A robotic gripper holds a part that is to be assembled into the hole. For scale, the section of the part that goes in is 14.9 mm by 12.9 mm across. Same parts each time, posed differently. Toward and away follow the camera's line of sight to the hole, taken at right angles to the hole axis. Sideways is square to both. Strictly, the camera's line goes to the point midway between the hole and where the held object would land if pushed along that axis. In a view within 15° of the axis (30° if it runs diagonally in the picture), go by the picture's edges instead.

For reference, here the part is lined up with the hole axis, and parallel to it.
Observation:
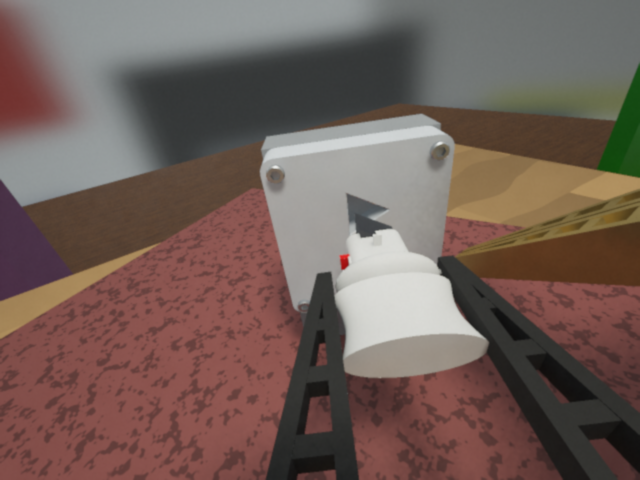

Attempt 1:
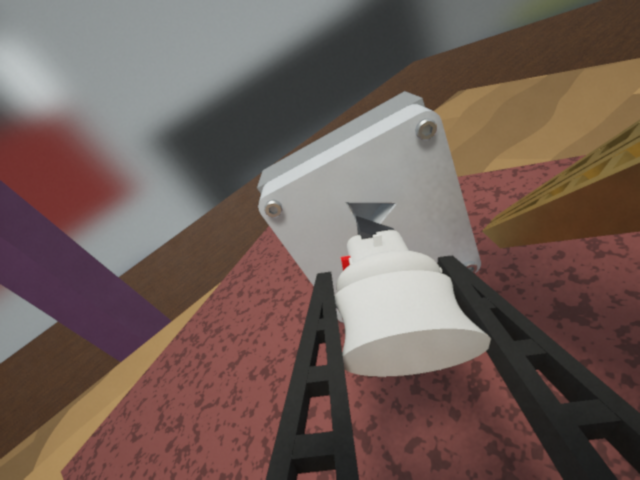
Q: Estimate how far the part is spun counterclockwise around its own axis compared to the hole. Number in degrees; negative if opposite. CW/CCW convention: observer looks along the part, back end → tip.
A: -18
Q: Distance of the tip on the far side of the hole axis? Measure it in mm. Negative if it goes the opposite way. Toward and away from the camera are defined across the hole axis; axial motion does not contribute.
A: 0.8
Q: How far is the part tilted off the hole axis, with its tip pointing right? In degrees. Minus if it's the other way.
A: 0
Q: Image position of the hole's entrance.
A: (369, 216)
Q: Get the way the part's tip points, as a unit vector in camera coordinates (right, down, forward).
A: [-0.03, -0.51, 0.86]

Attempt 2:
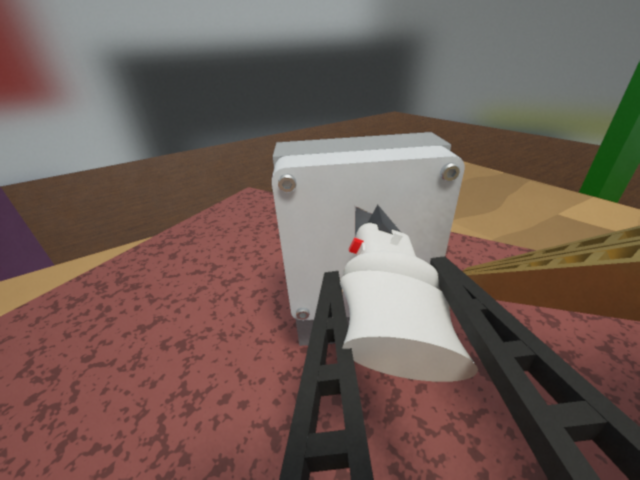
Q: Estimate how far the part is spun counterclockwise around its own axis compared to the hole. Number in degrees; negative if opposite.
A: -22
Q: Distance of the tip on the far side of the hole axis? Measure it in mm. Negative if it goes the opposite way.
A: -5.8
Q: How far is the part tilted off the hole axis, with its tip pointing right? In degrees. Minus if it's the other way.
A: 6
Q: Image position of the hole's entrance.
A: (368, 227)
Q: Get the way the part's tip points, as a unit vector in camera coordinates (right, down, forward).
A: [0.03, -0.60, 0.80]

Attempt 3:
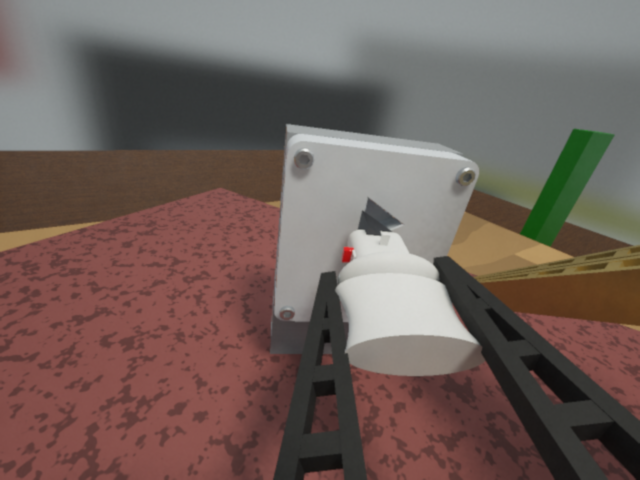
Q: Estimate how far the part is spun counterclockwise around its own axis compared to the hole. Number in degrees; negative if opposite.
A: 1
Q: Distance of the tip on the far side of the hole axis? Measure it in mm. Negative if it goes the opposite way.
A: -2.6
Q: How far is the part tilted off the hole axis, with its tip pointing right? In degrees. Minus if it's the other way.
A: 5
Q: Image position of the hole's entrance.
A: (376, 222)
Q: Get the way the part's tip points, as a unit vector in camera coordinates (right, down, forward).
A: [-0.05, -0.54, 0.84]

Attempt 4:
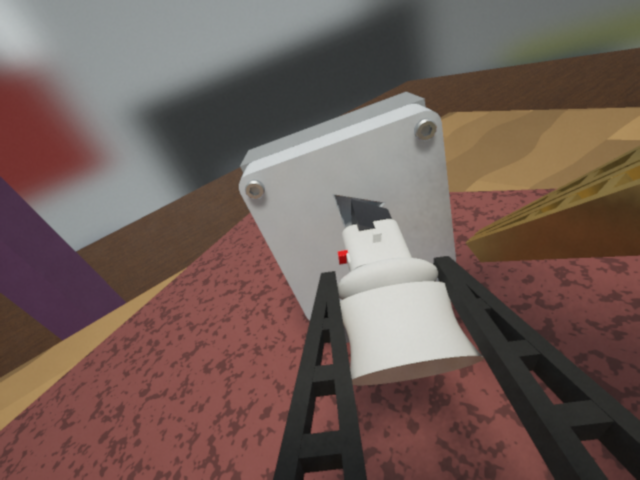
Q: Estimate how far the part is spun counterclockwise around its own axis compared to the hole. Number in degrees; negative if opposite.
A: -11
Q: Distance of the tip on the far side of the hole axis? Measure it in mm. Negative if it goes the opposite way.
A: -2.2
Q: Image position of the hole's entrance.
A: (355, 212)
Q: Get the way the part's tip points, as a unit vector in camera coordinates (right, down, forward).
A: [-0.13, -0.75, 0.65]

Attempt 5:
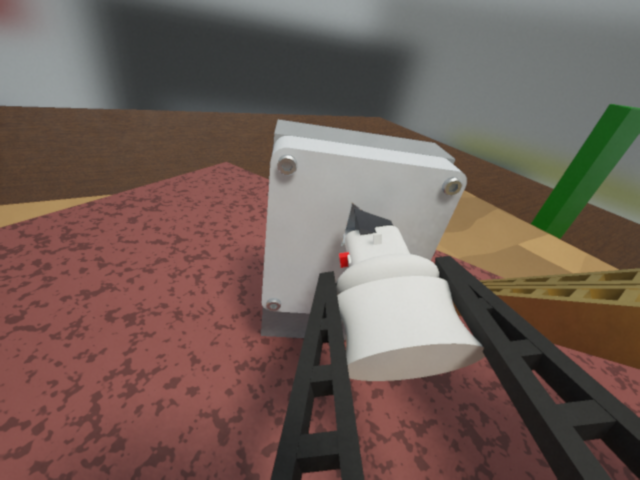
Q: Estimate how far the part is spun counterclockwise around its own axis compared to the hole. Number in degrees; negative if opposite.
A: 16
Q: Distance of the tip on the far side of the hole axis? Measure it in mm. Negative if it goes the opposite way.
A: -4.8
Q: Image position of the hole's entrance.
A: (360, 226)
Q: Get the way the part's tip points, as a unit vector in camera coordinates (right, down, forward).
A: [-0.07, -0.62, 0.78]

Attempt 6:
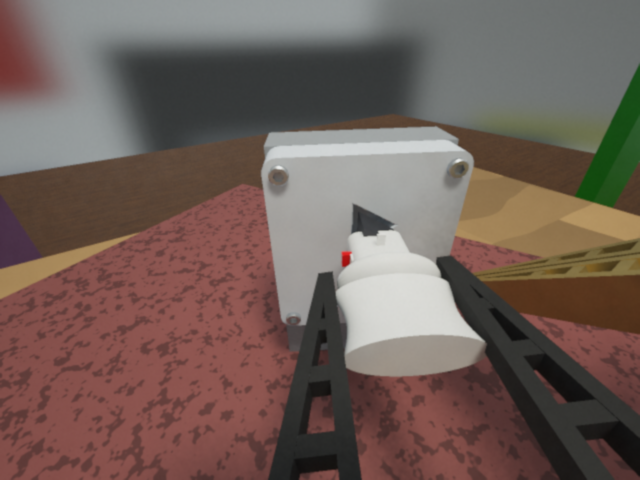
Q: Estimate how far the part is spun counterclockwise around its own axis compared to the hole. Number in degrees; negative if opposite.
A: 0
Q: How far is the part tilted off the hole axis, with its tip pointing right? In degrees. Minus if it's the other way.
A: 0
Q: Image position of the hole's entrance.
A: (366, 226)
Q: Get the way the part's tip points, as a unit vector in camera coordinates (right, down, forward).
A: [-0.05, -0.54, 0.84]

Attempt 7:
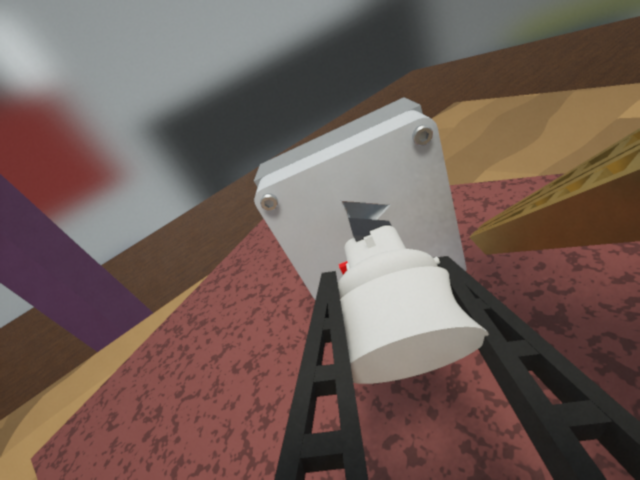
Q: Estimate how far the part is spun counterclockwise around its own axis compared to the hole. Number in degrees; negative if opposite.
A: 0
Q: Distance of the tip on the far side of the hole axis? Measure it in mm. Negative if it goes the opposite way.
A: -0.8
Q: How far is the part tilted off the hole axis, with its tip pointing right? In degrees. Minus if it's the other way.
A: 0
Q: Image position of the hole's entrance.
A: (362, 215)
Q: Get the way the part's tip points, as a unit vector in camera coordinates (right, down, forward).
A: [-0.05, -0.54, 0.84]
